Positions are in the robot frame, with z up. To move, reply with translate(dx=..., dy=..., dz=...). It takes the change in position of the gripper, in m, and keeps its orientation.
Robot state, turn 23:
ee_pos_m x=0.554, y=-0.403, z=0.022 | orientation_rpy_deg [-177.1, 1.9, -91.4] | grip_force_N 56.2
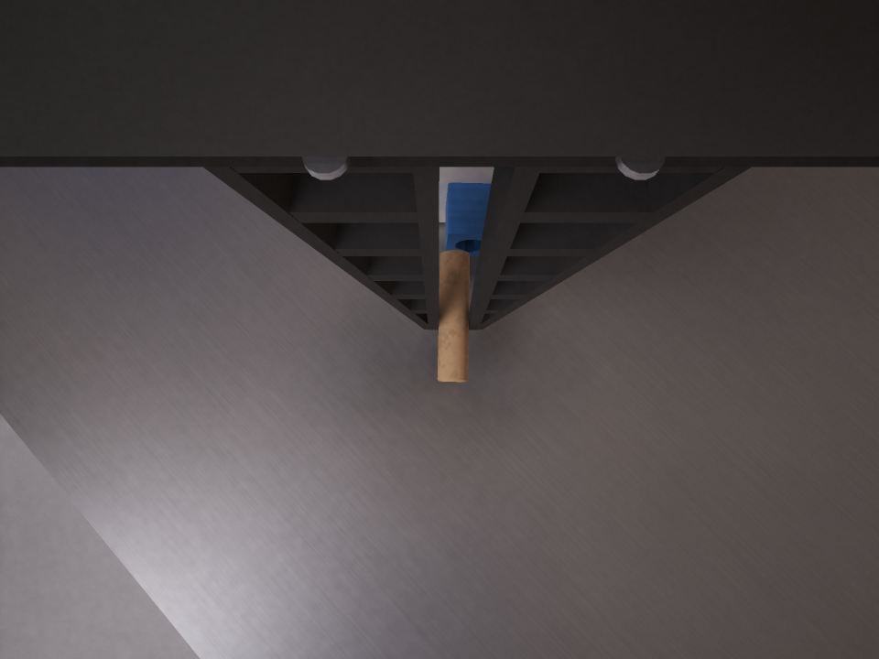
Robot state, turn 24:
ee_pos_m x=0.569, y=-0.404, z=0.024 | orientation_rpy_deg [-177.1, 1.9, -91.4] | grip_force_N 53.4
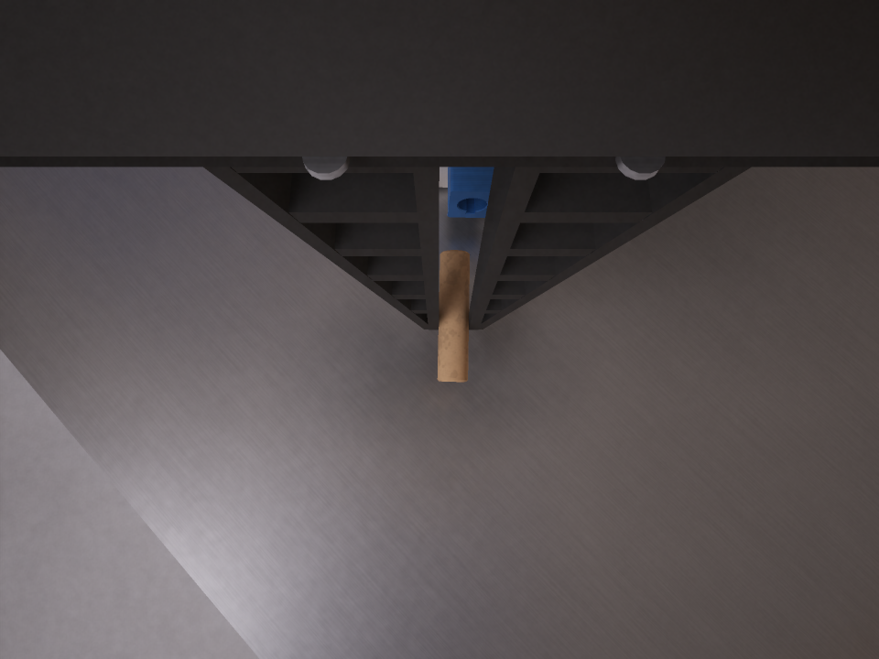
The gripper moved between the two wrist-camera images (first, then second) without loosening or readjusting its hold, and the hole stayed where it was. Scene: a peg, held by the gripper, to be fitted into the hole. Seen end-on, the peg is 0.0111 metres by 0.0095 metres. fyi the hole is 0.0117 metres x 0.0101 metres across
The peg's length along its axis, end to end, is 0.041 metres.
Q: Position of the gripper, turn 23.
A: x=0.554, y=-0.403, z=0.022
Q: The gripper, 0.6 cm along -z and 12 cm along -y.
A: translate(dx=0.000, dy=-0.120, dz=-0.006)
